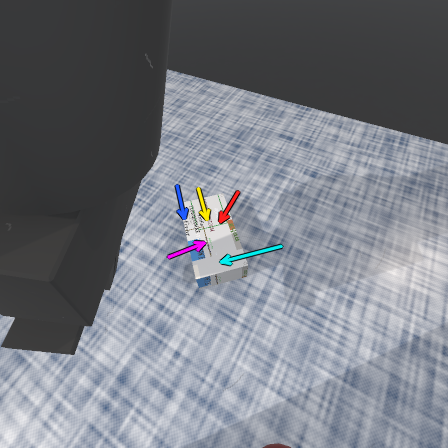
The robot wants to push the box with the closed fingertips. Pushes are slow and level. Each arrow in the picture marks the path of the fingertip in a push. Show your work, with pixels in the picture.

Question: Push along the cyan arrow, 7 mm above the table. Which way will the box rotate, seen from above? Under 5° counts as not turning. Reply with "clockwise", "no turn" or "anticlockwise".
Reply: Center of mass: [211, 238]
Path: [281, 246] to [221, 261]
Looking along the push, its line passes 21 mm left of the center of mass.
Pushing on the left turns it clockwise.
Answer: clockwise
